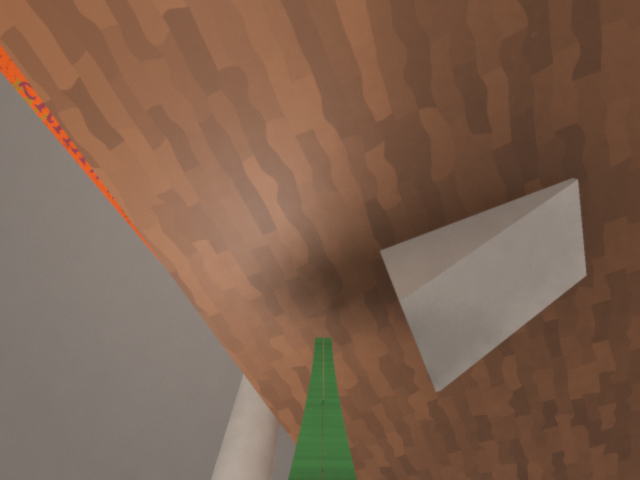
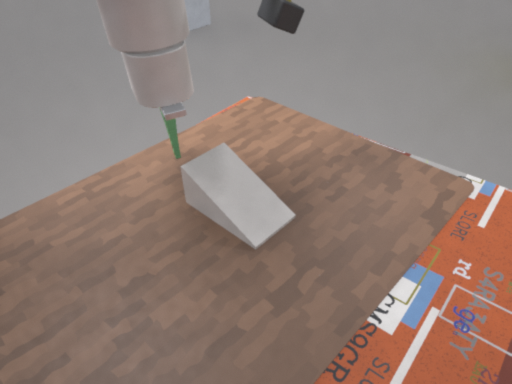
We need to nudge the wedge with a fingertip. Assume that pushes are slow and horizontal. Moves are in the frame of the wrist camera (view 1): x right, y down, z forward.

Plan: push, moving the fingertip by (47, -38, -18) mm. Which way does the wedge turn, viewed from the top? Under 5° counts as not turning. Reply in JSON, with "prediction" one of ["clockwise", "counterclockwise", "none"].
{"prediction": "clockwise"}
